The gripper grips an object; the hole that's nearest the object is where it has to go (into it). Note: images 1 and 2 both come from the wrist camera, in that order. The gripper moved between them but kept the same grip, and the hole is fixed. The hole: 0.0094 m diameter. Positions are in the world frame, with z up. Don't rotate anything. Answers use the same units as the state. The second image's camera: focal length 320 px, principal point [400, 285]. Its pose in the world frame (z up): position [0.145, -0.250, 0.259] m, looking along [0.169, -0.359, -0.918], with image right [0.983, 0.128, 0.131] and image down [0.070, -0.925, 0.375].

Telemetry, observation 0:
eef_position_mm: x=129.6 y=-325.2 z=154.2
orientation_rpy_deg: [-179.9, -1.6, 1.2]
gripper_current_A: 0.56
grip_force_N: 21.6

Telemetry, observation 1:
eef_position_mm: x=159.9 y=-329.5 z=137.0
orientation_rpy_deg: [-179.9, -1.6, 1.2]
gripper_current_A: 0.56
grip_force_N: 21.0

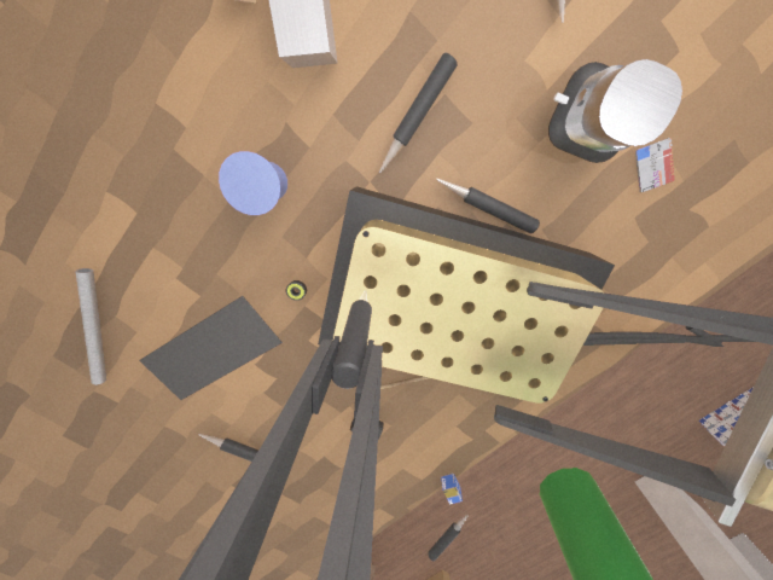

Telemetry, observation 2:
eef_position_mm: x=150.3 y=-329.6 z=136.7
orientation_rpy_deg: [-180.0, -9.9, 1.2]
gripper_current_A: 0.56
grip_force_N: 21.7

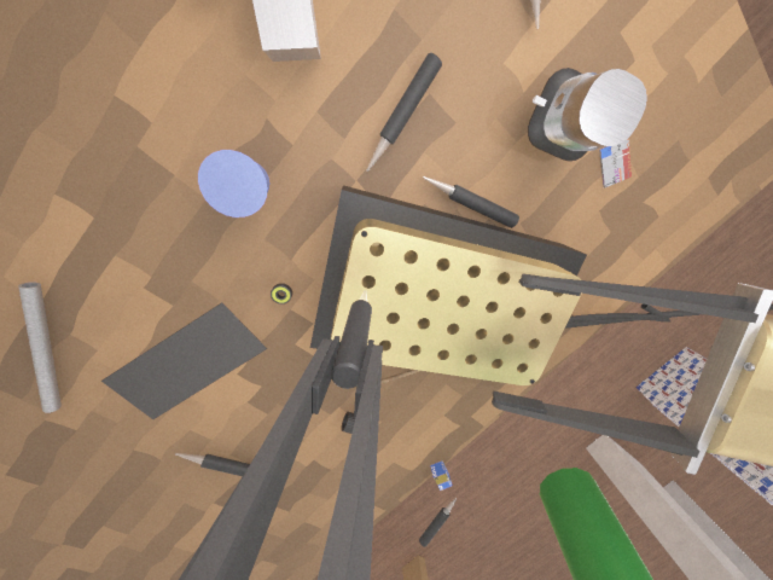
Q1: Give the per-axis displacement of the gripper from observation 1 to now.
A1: x=-9.6 y=-0.1 z=-0.3
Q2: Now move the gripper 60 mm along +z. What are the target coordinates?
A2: x=150.3 y=-329.6 z=196.7
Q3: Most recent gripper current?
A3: 0.56 A
